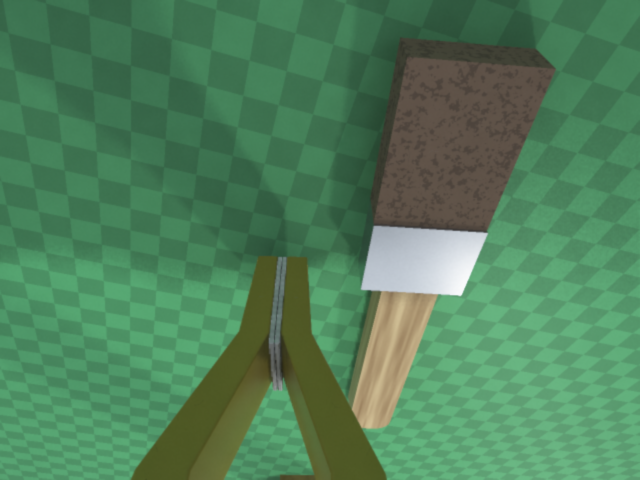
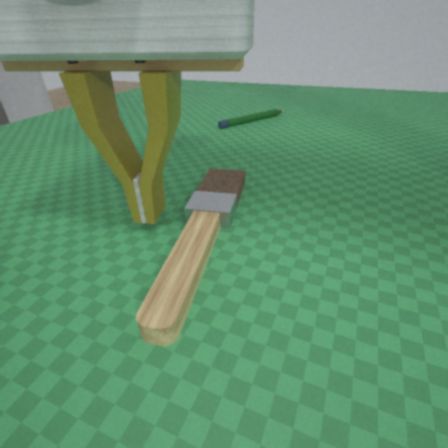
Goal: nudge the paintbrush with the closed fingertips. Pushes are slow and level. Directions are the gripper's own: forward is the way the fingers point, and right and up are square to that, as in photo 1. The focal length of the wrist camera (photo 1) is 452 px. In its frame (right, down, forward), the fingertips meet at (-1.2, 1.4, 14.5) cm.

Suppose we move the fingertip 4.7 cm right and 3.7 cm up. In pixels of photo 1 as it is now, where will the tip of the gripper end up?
(455, 191)

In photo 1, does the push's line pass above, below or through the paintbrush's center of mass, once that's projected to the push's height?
Above it

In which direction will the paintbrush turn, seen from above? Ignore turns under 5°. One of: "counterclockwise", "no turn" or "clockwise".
clockwise
